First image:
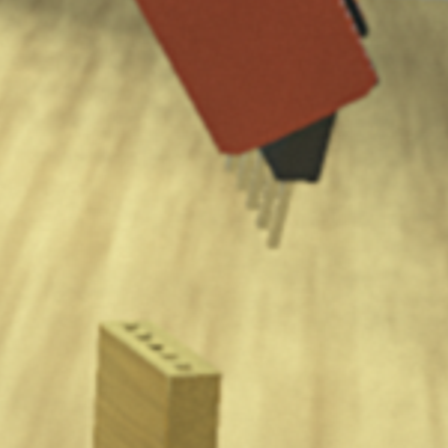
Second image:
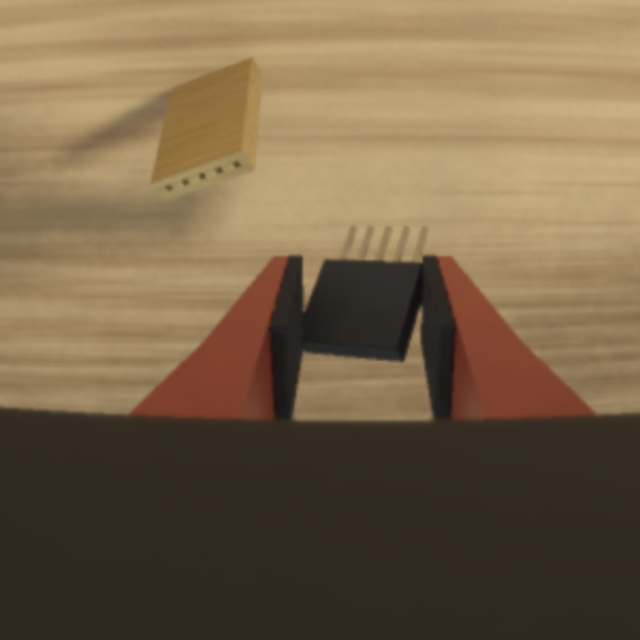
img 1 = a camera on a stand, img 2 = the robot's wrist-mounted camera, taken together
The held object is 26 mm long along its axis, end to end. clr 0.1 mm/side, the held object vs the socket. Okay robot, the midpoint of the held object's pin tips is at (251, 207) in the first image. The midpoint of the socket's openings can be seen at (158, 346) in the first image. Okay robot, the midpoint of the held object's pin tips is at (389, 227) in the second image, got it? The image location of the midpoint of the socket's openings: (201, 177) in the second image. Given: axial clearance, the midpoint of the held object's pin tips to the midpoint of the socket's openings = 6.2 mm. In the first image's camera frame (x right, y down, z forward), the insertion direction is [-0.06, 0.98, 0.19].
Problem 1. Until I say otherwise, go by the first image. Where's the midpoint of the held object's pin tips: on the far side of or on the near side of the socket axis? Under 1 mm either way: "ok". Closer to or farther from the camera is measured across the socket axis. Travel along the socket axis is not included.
far side
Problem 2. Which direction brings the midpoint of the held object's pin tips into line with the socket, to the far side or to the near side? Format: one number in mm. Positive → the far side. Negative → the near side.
-34
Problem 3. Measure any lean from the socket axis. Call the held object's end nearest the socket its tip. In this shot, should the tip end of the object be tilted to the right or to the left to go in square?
It should be tilted to the right.
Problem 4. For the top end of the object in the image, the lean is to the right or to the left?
right
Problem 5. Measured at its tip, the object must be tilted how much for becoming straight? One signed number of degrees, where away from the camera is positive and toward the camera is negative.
-19.0°
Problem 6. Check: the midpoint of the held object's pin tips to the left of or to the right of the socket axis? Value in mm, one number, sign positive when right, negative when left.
8
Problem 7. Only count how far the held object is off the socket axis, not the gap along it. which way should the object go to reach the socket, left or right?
left
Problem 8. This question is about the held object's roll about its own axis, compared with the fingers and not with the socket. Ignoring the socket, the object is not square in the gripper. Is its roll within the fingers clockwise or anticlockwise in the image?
Anticlockwise
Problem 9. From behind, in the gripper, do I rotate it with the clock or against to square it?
with
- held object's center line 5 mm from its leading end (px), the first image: (261, 165)
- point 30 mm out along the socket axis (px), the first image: (177, 20)
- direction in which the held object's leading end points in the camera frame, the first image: [-0.20, 0.85, 0.50]
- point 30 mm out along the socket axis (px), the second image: (182, 309)
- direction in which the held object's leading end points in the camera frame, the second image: [0.28, -0.79, 0.55]
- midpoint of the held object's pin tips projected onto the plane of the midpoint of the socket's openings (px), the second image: (386, 203)
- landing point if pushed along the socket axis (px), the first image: (247, 267)
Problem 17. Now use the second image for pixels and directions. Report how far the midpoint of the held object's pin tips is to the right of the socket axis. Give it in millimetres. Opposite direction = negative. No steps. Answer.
34
